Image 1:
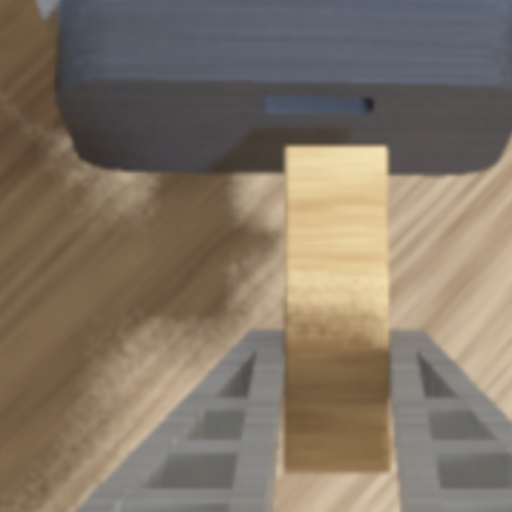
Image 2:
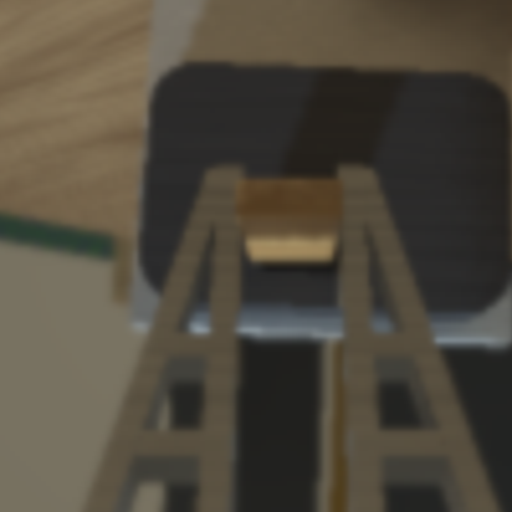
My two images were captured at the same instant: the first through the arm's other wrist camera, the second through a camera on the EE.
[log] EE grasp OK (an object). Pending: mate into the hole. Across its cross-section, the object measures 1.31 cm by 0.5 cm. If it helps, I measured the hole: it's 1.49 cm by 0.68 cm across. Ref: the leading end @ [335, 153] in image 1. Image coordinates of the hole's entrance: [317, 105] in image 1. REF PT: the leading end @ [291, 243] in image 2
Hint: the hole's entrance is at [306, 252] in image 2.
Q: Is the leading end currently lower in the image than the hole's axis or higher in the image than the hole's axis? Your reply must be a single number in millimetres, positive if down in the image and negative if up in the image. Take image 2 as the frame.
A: 0
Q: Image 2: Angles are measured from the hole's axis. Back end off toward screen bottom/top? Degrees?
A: Toward screen bottom, 3.6°
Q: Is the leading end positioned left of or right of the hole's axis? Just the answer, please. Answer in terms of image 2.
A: left
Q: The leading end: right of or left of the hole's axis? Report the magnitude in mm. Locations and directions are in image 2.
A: left, 2 mm
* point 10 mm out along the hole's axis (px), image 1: [316, 179]
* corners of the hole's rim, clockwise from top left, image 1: [259, 96], [375, 97], [372, 114], [260, 113]
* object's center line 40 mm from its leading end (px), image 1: [336, 459]
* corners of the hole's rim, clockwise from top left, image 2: [261, 229], [352, 233], [350, 274], [259, 270]
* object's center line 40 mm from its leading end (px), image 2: [290, 200]
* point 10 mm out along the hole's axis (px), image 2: [306, 240]
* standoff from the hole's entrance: 6 mm
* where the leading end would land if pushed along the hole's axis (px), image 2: [291, 251]
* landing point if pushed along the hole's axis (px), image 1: [335, 105]
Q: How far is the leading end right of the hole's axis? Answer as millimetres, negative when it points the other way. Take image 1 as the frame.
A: +2
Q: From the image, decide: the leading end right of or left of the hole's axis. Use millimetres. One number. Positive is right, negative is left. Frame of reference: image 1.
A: +2
